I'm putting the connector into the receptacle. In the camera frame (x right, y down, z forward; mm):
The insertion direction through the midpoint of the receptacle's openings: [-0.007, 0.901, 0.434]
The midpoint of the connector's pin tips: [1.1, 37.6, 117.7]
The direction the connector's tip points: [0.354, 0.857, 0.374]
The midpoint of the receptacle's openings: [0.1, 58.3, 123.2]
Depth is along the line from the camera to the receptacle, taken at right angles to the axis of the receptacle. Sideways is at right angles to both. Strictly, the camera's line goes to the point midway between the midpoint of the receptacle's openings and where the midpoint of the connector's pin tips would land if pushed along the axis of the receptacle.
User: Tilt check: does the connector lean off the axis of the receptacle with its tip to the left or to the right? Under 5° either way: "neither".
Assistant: right
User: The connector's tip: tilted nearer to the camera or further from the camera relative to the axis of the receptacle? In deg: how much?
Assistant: nearer, 2°
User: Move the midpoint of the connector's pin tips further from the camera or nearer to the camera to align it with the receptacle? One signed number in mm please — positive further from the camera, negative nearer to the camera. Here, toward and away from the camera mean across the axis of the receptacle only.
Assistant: -4.0
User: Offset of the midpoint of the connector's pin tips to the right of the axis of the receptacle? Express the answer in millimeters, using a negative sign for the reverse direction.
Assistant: 0.7
